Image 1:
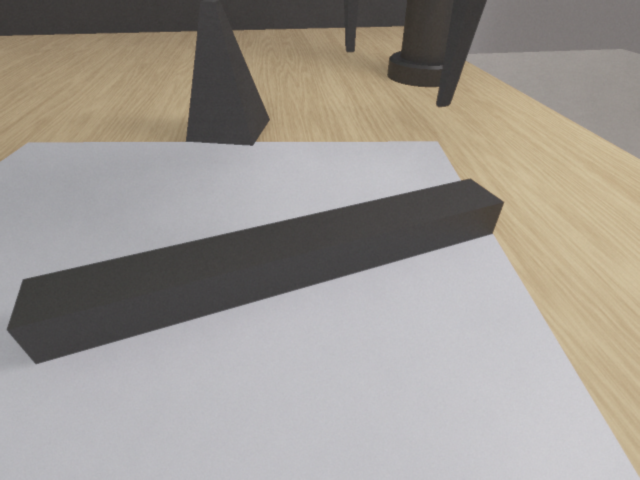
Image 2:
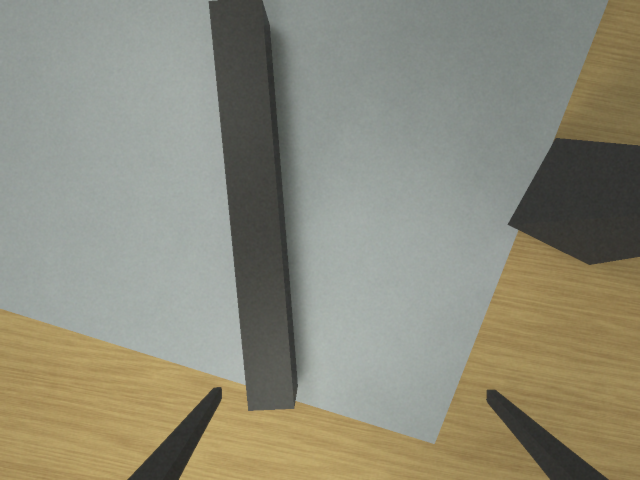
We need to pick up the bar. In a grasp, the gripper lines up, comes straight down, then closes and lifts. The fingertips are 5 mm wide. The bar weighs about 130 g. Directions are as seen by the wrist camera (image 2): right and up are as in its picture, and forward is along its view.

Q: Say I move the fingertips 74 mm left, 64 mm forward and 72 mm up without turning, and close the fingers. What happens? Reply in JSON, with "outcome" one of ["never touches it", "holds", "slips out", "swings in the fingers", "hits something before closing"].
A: {"outcome": "holds"}

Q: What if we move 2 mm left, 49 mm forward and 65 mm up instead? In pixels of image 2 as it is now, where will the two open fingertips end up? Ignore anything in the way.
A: (247, 230) and (430, 229)

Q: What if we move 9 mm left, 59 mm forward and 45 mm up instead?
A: (241, 264) and (413, 263)
